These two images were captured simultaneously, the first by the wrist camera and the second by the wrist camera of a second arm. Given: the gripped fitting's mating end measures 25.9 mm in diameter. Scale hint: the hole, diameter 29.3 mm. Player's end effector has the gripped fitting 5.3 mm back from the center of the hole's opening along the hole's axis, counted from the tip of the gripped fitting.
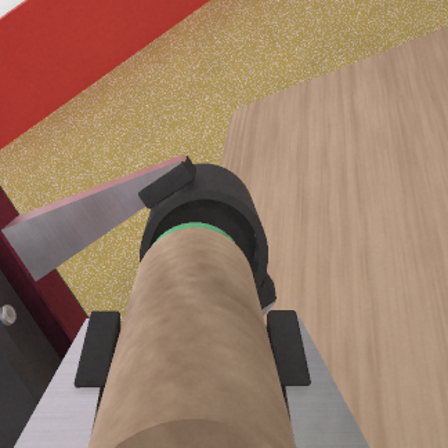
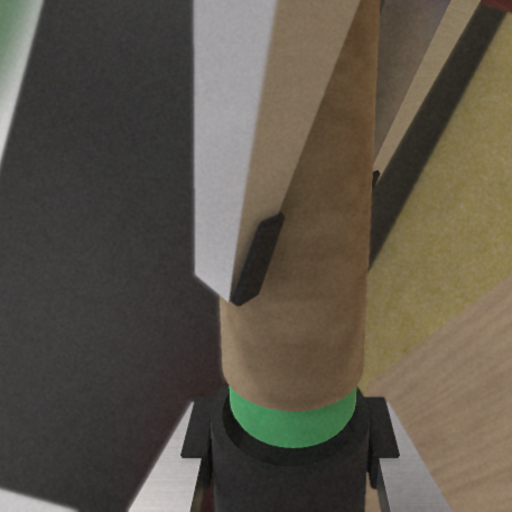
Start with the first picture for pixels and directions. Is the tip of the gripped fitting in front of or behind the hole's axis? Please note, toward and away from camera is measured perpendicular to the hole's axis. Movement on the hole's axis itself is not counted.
Behind
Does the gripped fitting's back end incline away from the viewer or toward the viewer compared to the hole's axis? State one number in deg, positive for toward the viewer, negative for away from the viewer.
0
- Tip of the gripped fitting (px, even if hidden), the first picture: (194, 272)
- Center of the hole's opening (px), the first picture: (204, 254)
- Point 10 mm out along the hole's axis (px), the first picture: (204, 269)
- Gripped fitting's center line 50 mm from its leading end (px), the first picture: (193, 390)
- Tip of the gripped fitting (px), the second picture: (292, 398)
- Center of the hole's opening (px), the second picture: (290, 408)
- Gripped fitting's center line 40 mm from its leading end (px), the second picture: (293, 215)
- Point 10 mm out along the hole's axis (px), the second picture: (290, 368)
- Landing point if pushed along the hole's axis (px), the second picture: (292, 420)
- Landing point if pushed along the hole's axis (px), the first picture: (194, 264)
